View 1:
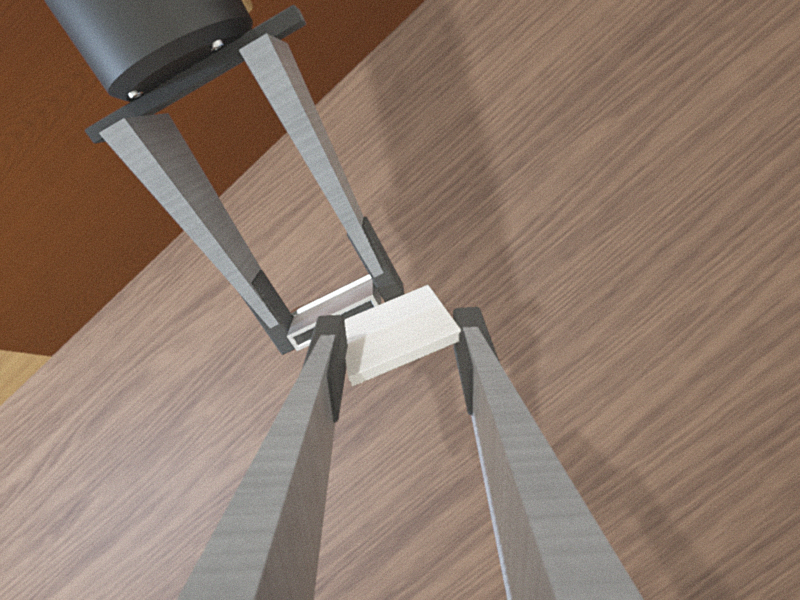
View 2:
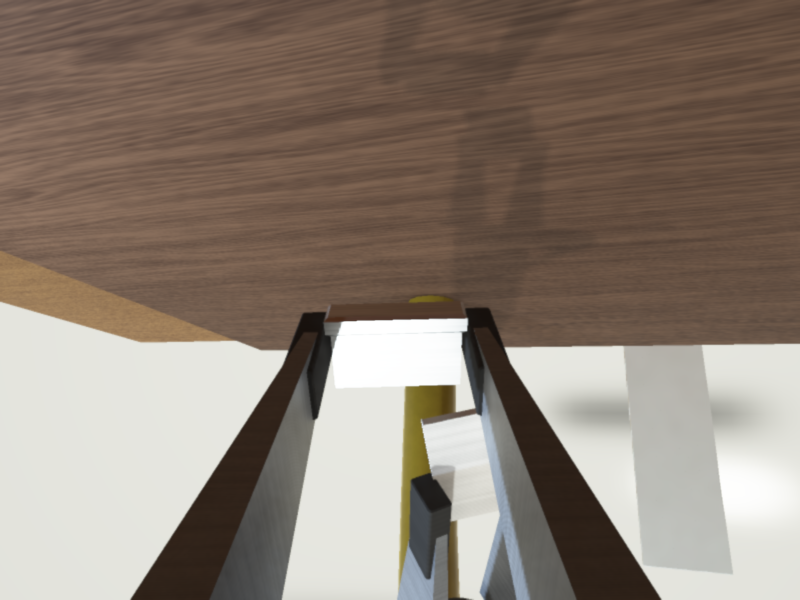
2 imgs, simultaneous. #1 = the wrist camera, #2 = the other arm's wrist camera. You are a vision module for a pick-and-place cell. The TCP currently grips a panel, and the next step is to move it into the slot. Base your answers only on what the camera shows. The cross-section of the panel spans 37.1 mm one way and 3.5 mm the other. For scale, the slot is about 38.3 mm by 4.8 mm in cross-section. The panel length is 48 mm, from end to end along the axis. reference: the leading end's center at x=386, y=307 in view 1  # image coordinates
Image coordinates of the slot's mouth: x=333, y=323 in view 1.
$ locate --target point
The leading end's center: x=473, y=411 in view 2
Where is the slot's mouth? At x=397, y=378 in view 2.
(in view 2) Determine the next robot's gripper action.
Tilt the panel's back end 8° left, pivoting on its leading end. Roll it 6° counterclockwise, as seen from its back end. Move the panel 26.2 mm left. Then push it straight in.

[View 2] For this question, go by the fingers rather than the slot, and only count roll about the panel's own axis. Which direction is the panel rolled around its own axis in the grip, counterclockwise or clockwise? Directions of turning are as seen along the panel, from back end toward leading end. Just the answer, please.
Counterclockwise
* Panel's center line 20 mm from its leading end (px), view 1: x=393, y=325
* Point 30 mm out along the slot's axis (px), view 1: x=327, y=359
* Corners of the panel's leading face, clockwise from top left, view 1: x=341, y=321, x=427, y=285, x=430, y=292, x=344, y=328
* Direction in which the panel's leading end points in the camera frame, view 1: [-0.16, -0.31, 0.94]
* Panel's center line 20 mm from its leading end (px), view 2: x=479, y=455
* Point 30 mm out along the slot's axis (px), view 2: x=400, y=445
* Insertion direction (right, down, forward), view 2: [-0.03, -0.90, -0.44]
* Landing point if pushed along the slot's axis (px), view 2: x=474, y=380
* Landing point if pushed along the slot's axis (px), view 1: x=385, y=293
